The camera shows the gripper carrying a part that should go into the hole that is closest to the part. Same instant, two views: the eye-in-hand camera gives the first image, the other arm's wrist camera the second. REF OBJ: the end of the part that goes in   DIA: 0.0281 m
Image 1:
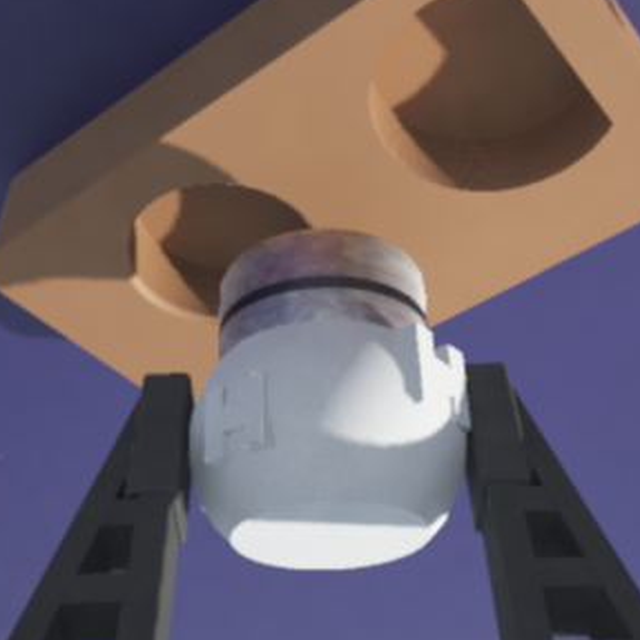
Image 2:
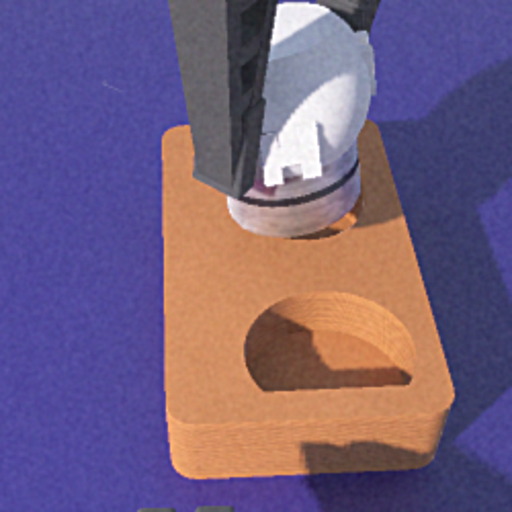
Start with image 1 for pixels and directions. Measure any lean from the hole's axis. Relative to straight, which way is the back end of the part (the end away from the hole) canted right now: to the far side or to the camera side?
Far side
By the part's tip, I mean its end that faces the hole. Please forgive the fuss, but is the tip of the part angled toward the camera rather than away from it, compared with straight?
Yes
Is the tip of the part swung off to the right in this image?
No.
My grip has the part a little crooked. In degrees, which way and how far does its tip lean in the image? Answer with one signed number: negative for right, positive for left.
2°
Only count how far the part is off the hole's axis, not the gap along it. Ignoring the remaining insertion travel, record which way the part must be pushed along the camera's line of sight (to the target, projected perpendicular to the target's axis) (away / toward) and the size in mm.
Away, 7.2 mm
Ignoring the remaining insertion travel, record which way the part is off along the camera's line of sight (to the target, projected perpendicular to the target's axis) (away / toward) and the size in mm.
Toward, 7.2 mm
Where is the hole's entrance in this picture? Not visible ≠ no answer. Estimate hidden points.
(222, 258)
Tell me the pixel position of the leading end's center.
(321, 284)
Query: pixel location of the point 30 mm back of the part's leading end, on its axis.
(329, 489)
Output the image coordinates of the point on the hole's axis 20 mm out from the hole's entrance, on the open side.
(214, 360)
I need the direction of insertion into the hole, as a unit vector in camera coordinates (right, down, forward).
[-0.02, -0.69, 0.72]
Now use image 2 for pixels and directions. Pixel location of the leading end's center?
(294, 199)
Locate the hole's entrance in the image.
(302, 197)
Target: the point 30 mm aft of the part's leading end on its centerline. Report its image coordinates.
(274, 63)
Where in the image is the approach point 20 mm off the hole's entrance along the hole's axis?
(308, 122)
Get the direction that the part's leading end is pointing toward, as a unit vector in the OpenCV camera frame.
[0.21, 0.68, 0.70]
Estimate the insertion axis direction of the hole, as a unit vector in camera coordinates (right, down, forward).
[0.04, 0.62, 0.79]
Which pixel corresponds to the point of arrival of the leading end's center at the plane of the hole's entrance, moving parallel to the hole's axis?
(291, 242)
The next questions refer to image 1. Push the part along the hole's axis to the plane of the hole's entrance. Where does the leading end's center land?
(320, 227)
